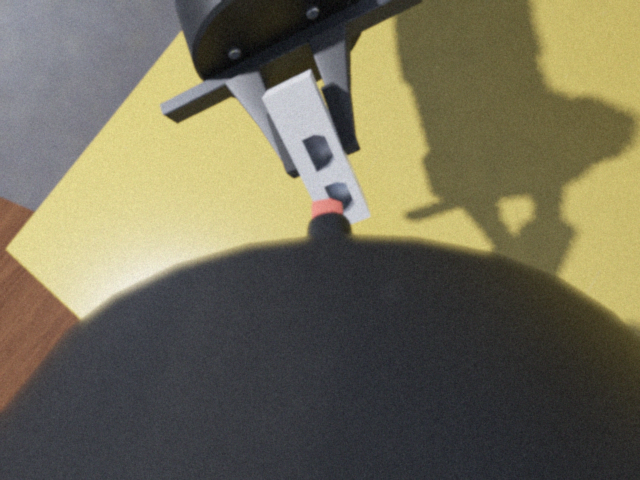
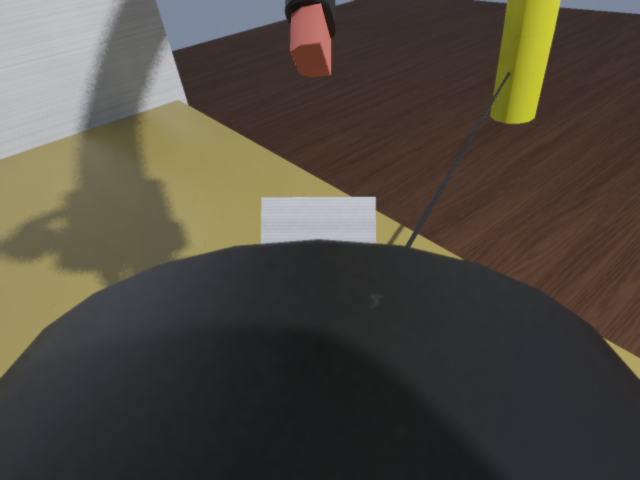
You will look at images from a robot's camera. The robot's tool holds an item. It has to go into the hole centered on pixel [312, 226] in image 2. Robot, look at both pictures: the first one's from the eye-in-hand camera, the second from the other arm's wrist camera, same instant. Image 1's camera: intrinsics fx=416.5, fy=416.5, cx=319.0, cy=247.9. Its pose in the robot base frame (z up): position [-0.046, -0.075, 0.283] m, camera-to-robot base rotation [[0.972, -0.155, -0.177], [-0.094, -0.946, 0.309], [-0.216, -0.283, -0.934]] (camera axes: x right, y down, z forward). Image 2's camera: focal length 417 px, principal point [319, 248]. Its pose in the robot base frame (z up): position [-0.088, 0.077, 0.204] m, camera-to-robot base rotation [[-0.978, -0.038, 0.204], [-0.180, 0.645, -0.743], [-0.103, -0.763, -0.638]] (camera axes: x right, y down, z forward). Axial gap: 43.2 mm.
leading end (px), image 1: [330, 218]
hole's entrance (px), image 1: [319, 152]
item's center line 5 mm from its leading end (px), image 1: [330, 227]
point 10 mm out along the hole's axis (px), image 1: [319, 160]
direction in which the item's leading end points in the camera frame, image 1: [-0.01, -0.55, 0.84]
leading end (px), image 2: [310, 62]
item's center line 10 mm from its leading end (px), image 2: [310, 27]
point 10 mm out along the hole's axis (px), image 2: [312, 182]
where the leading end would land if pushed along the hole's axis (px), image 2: [310, 232]
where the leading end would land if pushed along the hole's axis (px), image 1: [328, 168]
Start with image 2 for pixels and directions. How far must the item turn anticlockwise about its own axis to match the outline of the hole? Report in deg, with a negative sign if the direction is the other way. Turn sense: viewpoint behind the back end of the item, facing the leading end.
12
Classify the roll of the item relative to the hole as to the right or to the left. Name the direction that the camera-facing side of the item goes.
left
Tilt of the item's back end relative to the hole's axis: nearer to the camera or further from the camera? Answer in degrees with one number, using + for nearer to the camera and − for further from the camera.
-3
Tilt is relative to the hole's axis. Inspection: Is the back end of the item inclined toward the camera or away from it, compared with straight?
The back end is inclined 3° away from the camera.
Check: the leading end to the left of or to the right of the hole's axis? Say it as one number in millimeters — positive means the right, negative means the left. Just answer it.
-0.5
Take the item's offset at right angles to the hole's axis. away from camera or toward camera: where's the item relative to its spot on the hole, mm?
away from camera, 7.1 mm
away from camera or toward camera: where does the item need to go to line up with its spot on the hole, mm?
toward camera, 7.1 mm
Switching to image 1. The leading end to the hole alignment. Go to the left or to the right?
left
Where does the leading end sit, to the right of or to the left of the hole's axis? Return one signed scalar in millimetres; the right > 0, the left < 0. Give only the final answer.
3.4
